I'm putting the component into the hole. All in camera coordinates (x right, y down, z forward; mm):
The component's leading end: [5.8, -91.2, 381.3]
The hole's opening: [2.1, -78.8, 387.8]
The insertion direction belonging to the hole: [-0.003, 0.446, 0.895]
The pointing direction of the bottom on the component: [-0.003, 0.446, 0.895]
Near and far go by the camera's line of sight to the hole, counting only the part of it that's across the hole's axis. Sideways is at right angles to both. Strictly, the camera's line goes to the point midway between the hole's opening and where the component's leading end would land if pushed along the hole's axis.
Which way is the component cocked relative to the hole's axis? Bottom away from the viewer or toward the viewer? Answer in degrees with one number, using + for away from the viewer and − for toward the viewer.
0.0
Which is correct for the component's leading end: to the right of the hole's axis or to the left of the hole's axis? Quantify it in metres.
right, 0.003 m
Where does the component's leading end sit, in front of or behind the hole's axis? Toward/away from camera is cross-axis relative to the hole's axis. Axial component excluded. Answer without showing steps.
behind
